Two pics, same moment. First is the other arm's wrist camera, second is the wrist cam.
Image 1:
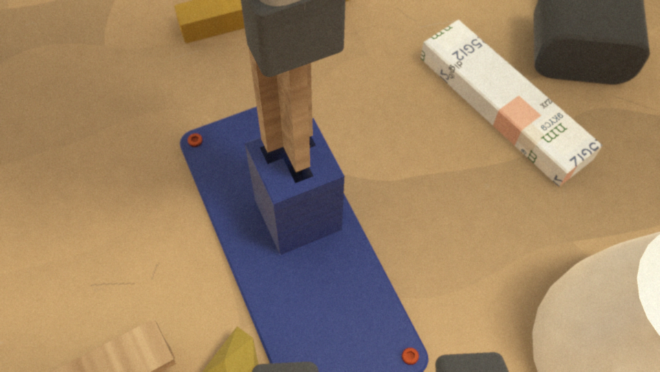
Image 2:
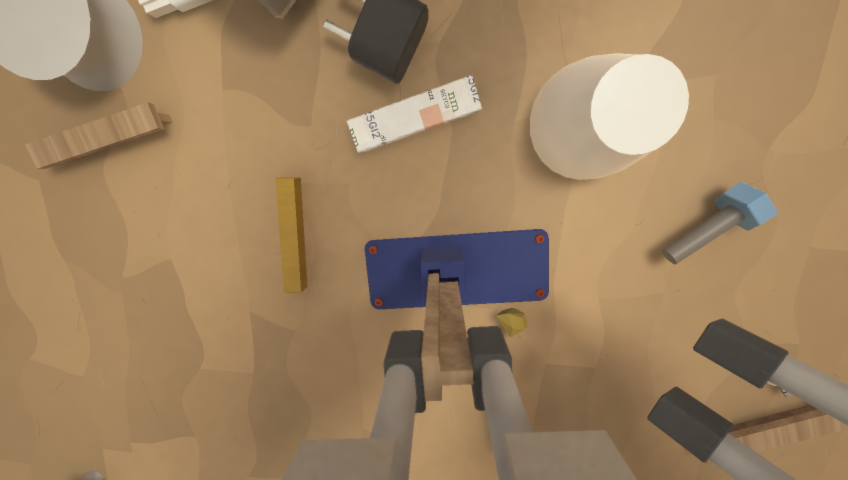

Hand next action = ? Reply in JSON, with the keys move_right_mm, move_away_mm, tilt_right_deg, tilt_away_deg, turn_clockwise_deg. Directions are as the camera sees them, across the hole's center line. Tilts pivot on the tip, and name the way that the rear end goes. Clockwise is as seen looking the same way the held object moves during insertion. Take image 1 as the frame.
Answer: {"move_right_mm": 0.0, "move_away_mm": 0.0, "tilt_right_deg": 0, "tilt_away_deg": 0, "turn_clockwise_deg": 0}
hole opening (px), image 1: x=294, y=158
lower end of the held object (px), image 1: x=293, y=149
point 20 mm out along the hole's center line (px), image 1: x=291, y=118
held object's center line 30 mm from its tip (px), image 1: x=288, y=83
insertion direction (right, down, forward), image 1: [-0.01, 0.48, 0.88]
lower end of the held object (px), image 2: x=443, y=286
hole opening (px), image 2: x=443, y=283
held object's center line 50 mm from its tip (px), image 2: x=446, y=334
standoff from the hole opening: 4.8 mm
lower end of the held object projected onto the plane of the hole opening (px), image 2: x=443, y=283
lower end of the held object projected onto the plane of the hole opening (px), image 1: x=294, y=158
